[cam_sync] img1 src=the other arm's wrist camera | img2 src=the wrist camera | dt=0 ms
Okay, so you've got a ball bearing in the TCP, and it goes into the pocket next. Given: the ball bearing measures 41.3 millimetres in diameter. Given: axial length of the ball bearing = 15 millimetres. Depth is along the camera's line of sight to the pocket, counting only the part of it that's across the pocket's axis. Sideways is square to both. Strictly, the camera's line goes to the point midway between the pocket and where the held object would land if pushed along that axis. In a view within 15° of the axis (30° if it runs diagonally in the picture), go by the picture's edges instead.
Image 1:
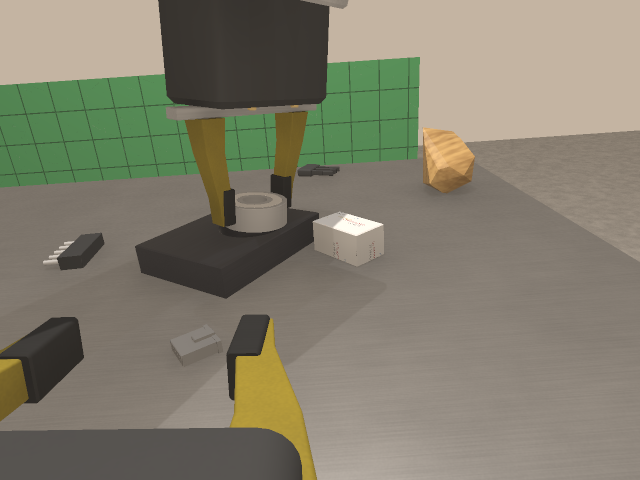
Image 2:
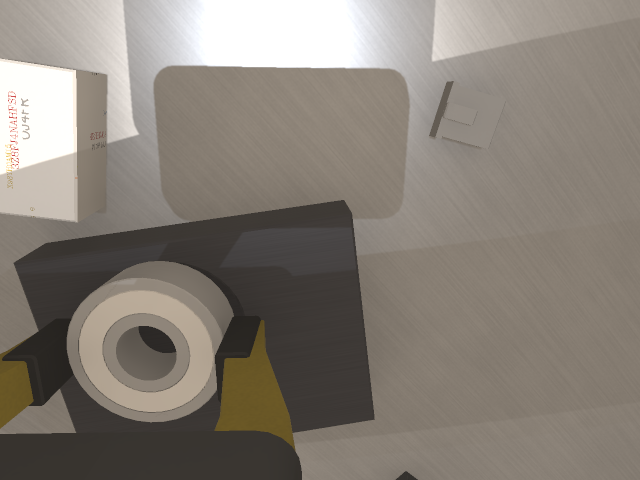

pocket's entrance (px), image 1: x=251, y=224
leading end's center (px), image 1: x=255, y=221
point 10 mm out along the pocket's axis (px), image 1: x=250, y=210
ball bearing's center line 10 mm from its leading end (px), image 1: x=254, y=206
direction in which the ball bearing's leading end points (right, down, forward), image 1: [-0.03, 0.93, 0.37]
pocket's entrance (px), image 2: x=173, y=330
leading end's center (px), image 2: x=165, y=328
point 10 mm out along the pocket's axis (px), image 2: x=165, y=348
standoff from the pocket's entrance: 2 mm
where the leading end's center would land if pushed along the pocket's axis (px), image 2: x=167, y=325
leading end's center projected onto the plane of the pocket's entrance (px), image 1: x=255, y=224

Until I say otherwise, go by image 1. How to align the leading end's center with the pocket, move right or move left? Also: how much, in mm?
2 mm left

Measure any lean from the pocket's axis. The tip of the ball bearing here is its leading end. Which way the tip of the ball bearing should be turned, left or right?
It should be turned to the right.

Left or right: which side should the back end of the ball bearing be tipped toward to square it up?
Left

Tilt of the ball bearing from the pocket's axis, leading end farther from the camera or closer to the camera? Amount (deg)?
0°
